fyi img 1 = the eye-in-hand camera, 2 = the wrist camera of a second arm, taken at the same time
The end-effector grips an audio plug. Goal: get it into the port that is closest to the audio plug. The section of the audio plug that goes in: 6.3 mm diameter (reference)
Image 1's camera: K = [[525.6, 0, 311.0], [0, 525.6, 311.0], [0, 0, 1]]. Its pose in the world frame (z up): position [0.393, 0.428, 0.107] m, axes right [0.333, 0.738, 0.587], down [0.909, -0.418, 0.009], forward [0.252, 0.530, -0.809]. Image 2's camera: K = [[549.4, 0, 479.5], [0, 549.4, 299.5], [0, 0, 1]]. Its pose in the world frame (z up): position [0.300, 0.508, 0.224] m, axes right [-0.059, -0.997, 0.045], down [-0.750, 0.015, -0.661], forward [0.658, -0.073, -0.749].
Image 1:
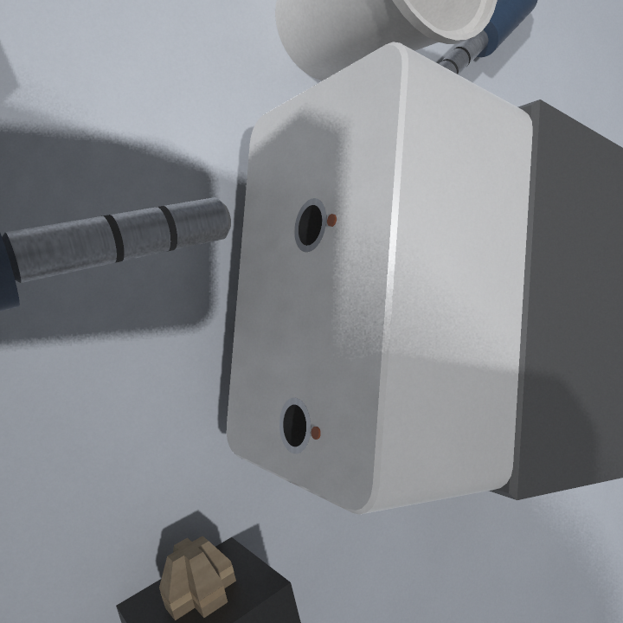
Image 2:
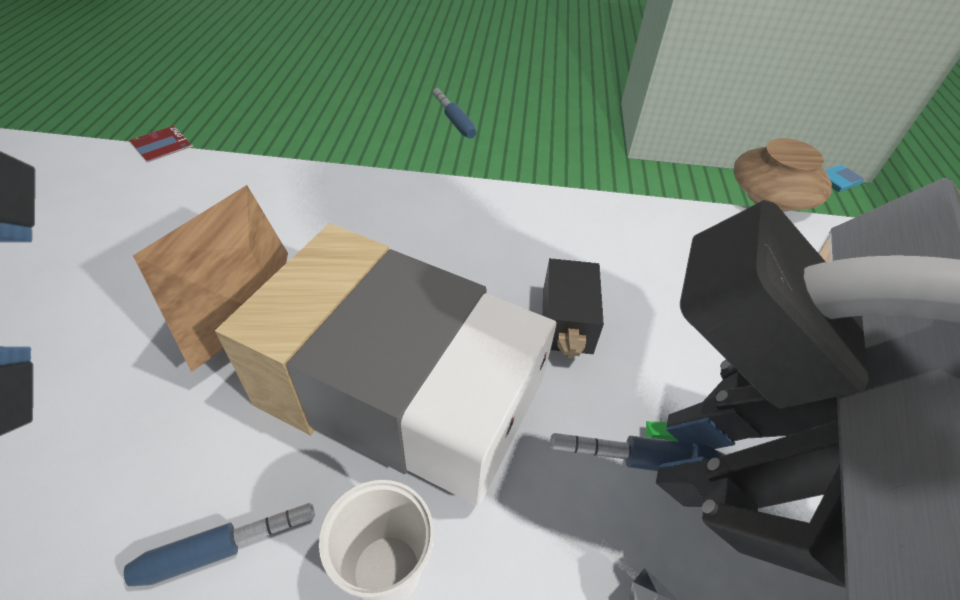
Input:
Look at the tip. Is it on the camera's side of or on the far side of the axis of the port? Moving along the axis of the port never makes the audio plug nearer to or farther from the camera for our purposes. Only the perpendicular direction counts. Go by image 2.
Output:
far side
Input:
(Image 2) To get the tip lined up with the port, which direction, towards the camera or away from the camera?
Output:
towards
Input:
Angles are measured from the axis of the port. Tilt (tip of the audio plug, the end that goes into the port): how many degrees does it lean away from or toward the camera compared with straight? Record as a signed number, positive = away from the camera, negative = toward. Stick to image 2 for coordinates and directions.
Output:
-11.8°
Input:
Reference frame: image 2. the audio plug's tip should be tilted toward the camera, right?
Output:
no
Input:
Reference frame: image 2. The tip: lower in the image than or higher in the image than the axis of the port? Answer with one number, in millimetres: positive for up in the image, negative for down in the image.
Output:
1.6
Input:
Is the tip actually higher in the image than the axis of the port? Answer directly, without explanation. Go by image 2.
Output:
yes
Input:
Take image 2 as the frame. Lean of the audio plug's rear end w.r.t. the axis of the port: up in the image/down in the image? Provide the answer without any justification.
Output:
up
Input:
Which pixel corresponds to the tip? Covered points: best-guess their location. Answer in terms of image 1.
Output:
[223, 217]
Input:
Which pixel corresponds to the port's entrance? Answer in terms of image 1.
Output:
[310, 225]
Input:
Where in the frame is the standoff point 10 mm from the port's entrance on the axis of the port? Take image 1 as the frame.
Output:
[259, 213]
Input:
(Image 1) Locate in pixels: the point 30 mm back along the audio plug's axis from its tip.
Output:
[4, 259]
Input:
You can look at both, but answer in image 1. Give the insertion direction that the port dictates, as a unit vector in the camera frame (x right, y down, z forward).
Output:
[0.81, 0.09, 0.59]
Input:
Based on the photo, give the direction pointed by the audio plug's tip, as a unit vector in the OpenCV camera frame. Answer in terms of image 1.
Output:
[0.80, -0.27, 0.54]
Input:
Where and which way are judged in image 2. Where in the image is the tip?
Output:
[550, 440]
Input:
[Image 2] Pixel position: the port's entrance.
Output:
[510, 427]
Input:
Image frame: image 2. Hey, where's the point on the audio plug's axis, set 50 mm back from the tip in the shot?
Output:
[681, 458]
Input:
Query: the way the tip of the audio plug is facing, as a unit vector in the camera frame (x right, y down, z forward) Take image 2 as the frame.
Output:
[-0.99, -0.13, 0.01]
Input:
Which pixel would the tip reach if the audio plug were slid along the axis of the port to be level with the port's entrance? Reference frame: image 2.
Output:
[512, 423]
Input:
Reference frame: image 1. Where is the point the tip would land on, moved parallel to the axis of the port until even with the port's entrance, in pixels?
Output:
[309, 235]
